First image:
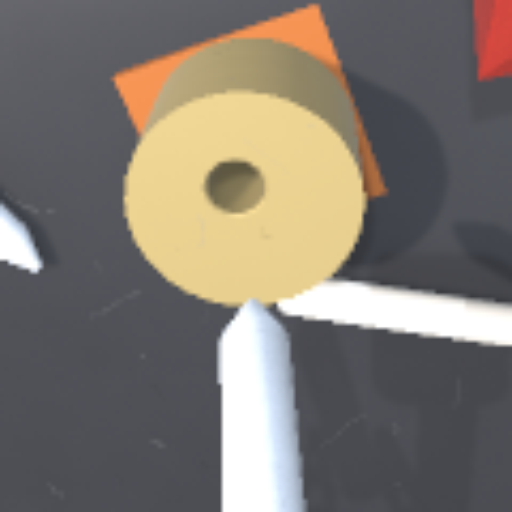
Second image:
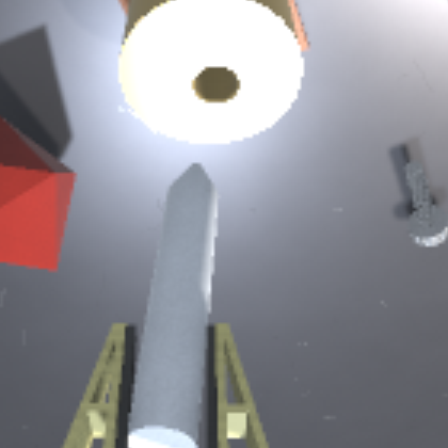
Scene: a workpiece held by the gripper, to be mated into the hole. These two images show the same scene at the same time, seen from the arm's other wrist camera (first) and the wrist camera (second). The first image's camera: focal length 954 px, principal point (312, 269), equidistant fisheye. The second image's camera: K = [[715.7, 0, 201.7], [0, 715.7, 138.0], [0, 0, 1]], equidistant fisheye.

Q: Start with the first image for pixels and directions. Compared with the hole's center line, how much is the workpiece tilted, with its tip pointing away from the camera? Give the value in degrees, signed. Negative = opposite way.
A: -4.2
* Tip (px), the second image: (196, 167)
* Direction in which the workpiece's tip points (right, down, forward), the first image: [-0.08, -0.58, 0.81]
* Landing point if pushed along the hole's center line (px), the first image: (262, 205)
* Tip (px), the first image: (253, 305)
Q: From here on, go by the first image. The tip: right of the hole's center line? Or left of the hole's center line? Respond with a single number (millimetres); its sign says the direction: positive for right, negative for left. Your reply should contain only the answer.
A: +6.3
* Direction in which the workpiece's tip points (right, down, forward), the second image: [0.07, -0.58, 0.81]
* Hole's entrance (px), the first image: (235, 188)
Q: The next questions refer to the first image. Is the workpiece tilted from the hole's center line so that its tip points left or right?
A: Left
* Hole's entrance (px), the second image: (216, 85)
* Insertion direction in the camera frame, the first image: [0.00, -0.52, 0.86]
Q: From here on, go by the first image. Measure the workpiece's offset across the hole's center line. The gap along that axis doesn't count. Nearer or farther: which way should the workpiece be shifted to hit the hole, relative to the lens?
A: Nearer
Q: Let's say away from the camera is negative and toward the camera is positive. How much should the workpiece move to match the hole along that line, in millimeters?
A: +3.4 mm
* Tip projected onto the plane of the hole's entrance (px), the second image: (196, 73)
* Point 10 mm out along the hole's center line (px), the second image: (216, 105)
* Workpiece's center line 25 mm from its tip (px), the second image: (187, 236)
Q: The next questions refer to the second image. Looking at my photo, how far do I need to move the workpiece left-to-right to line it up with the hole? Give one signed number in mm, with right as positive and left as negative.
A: +5.7 mm
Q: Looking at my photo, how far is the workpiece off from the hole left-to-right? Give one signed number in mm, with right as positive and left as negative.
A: -5.7 mm
